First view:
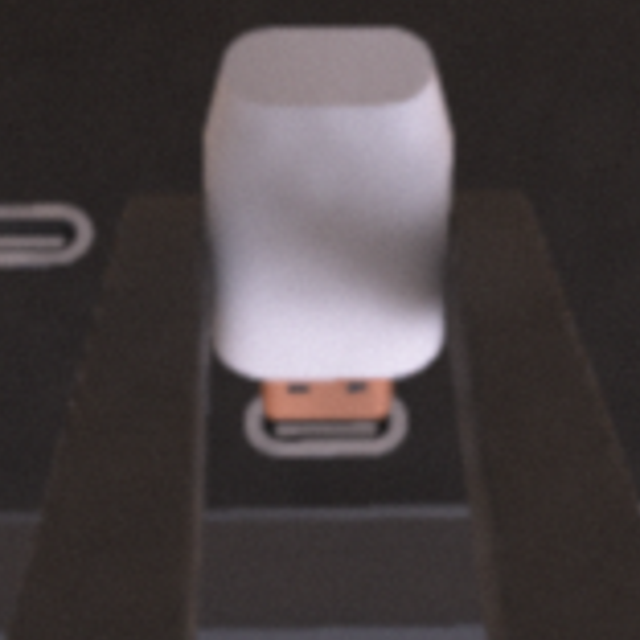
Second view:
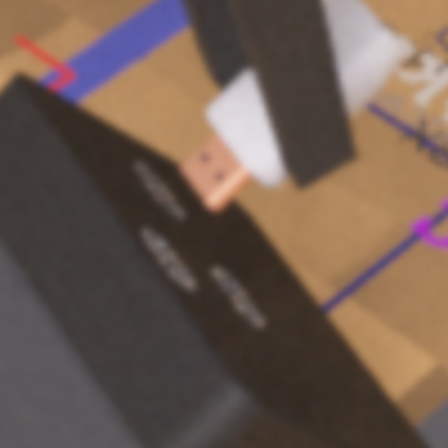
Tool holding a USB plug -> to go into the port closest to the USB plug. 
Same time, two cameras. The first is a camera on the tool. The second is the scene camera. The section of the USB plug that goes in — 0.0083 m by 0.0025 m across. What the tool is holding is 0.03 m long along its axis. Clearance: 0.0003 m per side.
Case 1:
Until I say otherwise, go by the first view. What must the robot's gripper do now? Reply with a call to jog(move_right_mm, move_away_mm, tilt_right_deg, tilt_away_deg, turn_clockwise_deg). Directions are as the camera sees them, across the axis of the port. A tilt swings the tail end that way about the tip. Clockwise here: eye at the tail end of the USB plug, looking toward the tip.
jog(-0.1, 5.3, 0, -4, 0)
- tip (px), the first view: (326, 405)
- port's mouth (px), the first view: (326, 422)
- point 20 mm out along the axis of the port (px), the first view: (326, 241)
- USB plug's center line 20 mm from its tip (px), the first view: (327, 191)
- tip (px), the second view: (198, 189)
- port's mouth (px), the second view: (168, 259)
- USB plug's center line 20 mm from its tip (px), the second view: (315, 78)
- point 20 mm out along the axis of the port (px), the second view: (277, 146)
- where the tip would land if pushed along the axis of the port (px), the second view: (143, 246)
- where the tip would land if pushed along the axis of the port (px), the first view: (326, 490)
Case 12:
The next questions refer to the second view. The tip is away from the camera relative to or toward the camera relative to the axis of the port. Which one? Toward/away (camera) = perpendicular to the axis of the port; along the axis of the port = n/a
toward
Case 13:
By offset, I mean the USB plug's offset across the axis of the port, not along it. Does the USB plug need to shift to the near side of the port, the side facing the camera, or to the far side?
far
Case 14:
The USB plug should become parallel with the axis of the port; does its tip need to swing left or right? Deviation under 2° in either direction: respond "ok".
right
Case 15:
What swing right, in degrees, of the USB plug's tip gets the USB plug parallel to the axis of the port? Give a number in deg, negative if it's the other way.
+3
